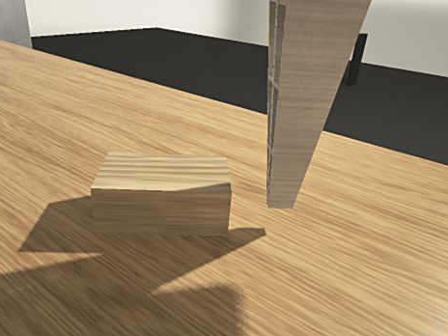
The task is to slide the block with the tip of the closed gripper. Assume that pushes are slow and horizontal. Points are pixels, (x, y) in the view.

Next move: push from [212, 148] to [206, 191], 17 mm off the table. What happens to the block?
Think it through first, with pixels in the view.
In the view, it goes mostly down.
The center of mass is at [165, 191]. Projected to the push's height, it's at [165, 183].
The push's line passes right of the center of mass.
Pushing down, right of the center of mass, turns it clockwise.
Answer: It slides, and turns clockwise by about 35° (seen from above).
